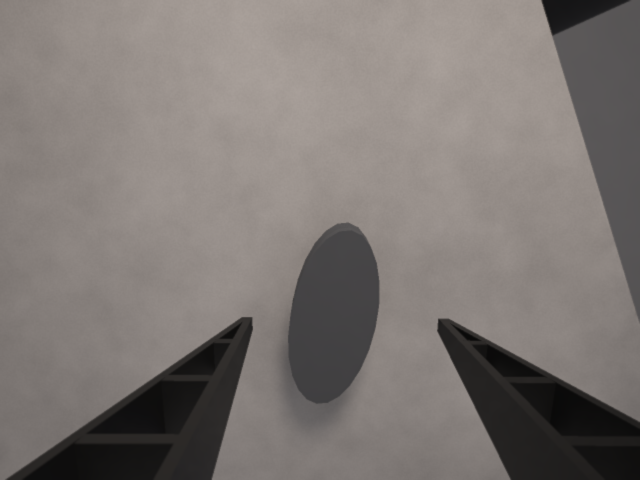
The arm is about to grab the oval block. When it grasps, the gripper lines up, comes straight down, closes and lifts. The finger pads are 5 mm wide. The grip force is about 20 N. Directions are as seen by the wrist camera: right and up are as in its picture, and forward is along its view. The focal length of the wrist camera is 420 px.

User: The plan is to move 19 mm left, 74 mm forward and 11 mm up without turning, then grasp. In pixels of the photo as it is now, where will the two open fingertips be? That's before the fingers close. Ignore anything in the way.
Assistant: [239, 273] and [361, 274]

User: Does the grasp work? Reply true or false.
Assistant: false

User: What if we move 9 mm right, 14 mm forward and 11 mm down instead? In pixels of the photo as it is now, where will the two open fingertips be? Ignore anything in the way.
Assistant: [281, 344] and [450, 345]

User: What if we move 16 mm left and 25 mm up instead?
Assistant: [207, 250] and [392, 252]

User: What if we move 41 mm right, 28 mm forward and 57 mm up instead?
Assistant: [363, 172] and [518, 174]
